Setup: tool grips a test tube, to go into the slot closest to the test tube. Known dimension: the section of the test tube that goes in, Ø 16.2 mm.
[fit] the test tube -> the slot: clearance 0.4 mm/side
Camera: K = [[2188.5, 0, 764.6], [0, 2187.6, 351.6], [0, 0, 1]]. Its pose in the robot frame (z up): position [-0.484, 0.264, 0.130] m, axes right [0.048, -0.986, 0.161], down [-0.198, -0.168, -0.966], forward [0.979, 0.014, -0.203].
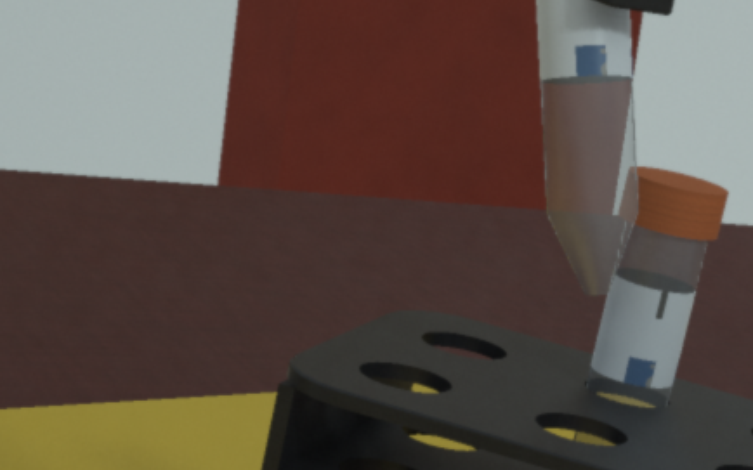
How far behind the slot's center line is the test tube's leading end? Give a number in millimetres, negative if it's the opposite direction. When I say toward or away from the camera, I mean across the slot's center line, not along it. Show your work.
Tip at [596, 295], slot at [581, 428]
Gap along the axis ≈ 24.3 mm
Pushed straight in, it lands at [566, 424]
Its miss has a component of 0.7 px away from the viewer
Scale that way ≈ 1.49 px/mm
Offset = 0.7 / 1.49 = 0.5 mm
=> +0.5
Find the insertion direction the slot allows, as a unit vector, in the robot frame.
[0.01, 0.08, -1.00]
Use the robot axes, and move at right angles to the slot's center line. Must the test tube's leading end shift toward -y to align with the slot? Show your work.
Move to the right ≈ 2.8 mm, along [0.08, -0.99, -0.08]
Move away from the viewer ≈ -0.4 mm, along [1.00, 0.07, 0.02]
y: 2.8 × -0.99 + -0.4 × 0.07 = -2.8 mm
=> yes
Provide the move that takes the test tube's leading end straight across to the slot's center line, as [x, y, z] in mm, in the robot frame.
[-0.2, -2.9, -0.2]
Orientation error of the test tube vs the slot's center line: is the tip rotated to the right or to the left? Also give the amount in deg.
16° right
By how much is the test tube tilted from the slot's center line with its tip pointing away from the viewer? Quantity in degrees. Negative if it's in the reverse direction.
-11
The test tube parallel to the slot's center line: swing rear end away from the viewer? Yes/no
no
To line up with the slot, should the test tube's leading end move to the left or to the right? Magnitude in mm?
2.8 mm right
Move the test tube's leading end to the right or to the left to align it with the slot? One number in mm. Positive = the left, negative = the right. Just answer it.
-2.8
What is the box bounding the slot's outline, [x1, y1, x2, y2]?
[535, 412, 627, 445]
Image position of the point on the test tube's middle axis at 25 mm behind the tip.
[590, 153]
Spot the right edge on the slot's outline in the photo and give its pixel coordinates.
[627, 439]
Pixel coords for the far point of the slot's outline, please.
[584, 416]
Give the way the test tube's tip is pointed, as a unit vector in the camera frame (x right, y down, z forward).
[0.04, 1.00, 0.04]
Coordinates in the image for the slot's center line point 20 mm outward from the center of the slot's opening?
[606, 322]
